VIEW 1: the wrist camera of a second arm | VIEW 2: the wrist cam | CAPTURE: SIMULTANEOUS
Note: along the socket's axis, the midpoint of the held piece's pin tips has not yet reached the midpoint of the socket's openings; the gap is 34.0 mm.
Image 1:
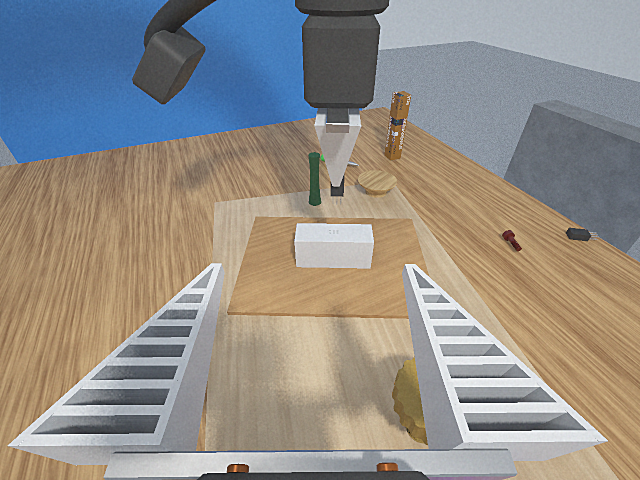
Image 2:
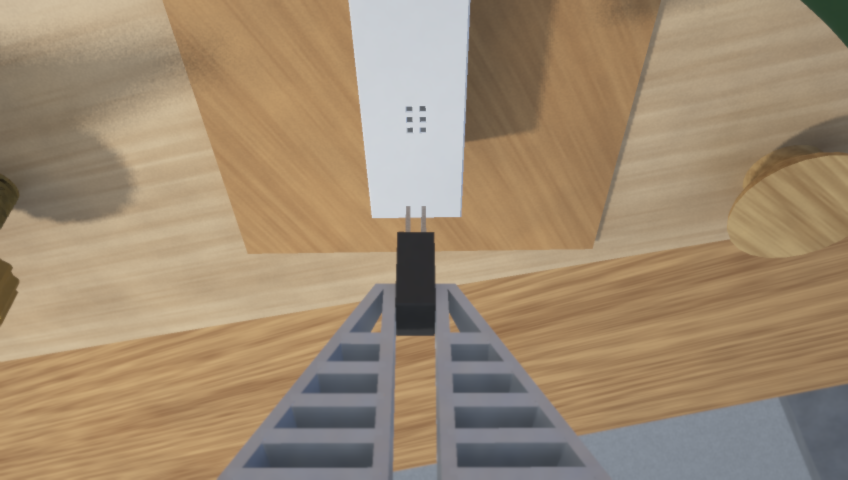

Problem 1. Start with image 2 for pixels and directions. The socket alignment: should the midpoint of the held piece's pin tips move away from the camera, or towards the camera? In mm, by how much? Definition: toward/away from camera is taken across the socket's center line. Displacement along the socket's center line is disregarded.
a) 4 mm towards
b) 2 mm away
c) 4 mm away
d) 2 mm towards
d
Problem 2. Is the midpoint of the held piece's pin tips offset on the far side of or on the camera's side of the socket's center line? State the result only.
far side
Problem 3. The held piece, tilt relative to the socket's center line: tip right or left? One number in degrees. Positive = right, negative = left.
0
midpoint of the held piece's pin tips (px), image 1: (336, 202)
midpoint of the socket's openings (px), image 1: (333, 231)
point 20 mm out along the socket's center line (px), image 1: (334, 215)
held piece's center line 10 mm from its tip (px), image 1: (337, 193)
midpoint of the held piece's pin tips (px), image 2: (415, 218)
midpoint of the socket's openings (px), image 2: (416, 119)
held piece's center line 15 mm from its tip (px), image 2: (415, 268)
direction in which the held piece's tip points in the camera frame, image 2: [-0.01, -0.74, 0.67]
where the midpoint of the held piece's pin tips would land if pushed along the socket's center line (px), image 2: (416, 125)
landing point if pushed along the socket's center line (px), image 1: (335, 231)
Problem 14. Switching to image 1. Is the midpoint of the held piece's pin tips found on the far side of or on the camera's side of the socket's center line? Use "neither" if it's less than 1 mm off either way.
neither
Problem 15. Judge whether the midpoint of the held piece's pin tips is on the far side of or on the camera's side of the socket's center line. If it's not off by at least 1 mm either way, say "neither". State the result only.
neither
